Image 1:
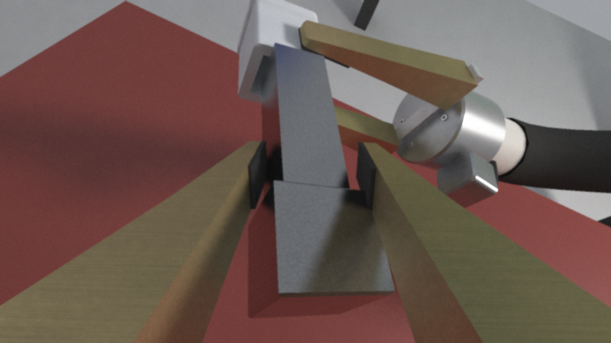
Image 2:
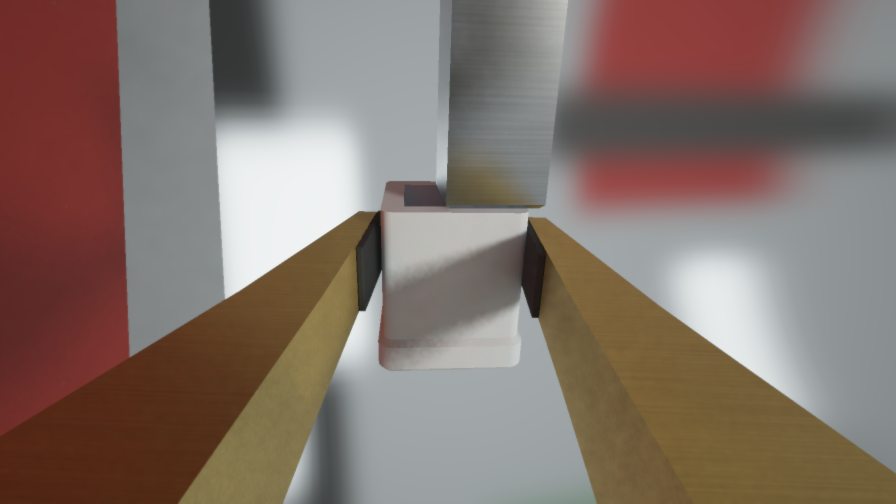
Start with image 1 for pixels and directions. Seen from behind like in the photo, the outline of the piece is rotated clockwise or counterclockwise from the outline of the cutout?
counterclockwise
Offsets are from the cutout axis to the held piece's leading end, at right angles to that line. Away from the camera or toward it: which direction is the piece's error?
Toward the camera.
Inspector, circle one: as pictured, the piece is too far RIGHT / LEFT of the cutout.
Right
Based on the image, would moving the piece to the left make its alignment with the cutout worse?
No
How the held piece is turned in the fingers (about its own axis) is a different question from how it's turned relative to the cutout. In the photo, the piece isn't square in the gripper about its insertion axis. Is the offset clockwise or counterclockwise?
Clockwise
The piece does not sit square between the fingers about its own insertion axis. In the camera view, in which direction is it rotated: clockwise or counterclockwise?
Clockwise
